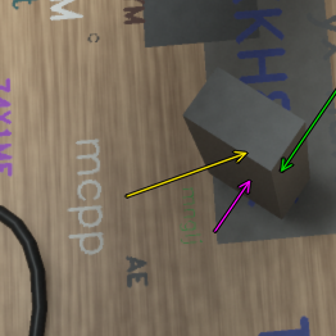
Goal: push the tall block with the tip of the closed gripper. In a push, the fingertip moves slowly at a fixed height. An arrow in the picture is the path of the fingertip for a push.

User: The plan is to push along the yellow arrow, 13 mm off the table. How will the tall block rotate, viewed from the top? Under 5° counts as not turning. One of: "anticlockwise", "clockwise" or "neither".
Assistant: clockwise
